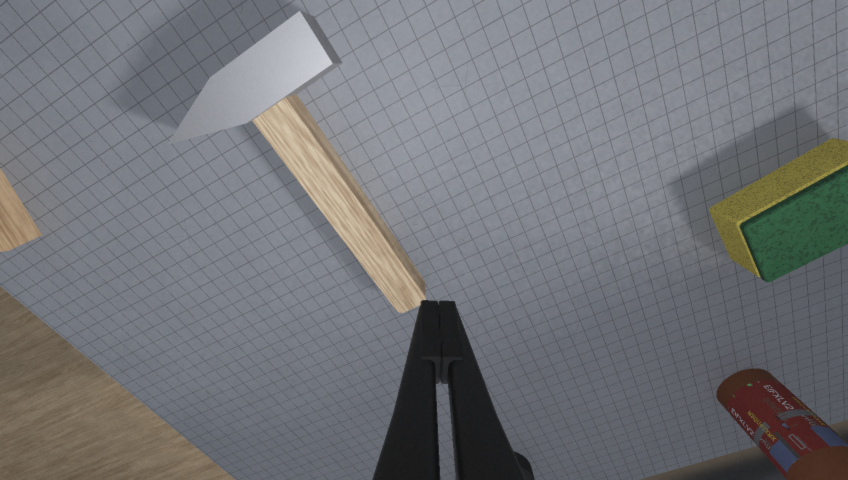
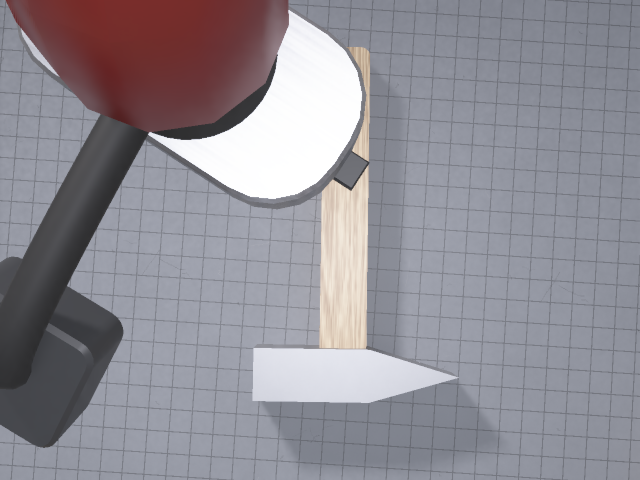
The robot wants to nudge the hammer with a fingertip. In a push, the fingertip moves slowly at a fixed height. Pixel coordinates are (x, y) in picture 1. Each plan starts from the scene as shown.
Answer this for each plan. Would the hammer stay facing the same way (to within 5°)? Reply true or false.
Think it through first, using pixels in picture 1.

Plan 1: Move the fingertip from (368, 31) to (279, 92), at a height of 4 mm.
Center of mass: (271, 96)
The line of the push goes through the center of mass.
That leaves almost no lever to turn it.
Answer: true

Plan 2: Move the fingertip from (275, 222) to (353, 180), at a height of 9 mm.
Center of mass: (271, 96)
Looking along the push, its line passes 74 mm right of the center of mass.
Pushing on the right turns it counterclockwise.
Answer: false

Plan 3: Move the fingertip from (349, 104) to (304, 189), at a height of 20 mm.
Center of mass: (271, 96)
Looking along the push, its line passes 45 mm left of the center of mass.
Pushing on the left turns it clockwise.
Answer: false

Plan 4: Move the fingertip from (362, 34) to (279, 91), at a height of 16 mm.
Center of mass: (271, 96)
The line of the push goes through the center of mass.
That leaves almost no lever to turn it.
Answer: true

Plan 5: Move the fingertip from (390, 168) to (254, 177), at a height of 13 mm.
Center of mass: (271, 96)
Looking along the push, its line passes 53 mm left of the center of mass.
Pushing on the left turns it clockwise.
Answer: false
